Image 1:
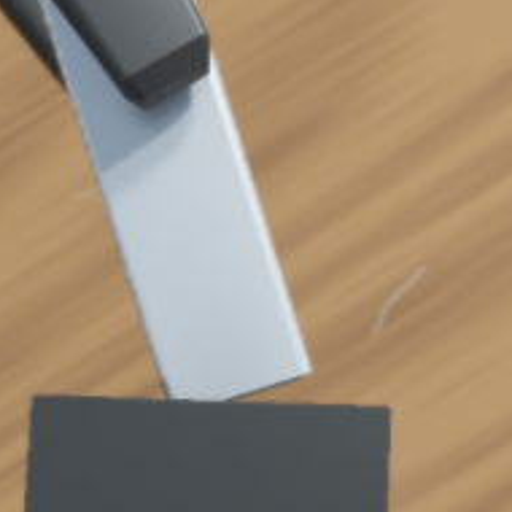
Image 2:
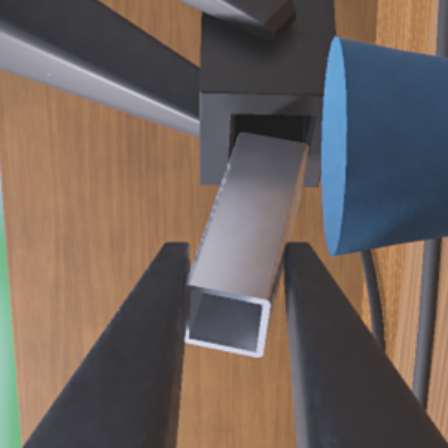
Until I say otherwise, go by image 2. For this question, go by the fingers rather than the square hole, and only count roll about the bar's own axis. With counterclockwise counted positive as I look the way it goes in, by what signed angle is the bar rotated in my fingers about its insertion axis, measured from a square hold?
-4°

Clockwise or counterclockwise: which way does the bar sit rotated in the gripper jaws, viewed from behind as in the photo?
Clockwise

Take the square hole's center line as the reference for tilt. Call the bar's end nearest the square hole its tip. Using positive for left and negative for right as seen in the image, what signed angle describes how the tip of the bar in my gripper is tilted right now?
-10°

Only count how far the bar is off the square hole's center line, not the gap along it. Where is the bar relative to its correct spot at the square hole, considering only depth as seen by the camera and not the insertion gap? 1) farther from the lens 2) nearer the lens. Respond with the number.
1

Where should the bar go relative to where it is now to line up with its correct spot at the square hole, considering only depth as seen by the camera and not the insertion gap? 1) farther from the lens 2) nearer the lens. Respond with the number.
2

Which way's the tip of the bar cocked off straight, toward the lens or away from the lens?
Away
